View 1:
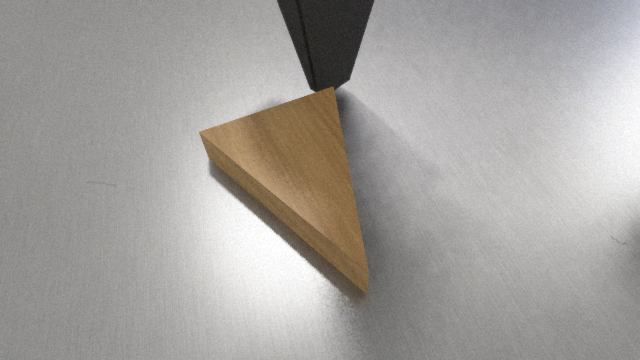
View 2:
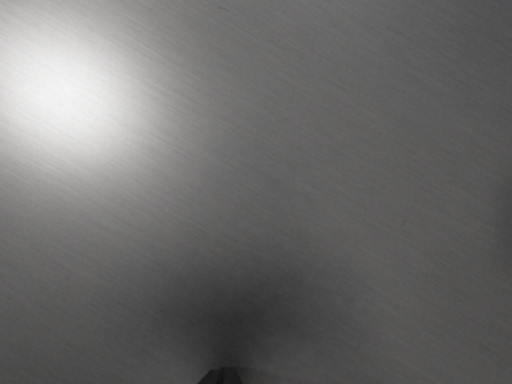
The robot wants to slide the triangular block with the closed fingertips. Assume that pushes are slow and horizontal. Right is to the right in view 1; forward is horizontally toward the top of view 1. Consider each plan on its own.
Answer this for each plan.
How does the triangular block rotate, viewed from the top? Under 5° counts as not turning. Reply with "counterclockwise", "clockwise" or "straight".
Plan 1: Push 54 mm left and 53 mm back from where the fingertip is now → counterclockwise
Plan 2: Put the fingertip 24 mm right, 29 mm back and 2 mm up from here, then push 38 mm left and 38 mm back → clockwise
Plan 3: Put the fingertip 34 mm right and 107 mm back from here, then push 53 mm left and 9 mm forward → clockwise
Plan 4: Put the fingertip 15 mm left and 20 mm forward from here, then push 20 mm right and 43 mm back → clockwise
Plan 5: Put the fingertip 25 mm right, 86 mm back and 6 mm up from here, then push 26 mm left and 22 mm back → clockwise
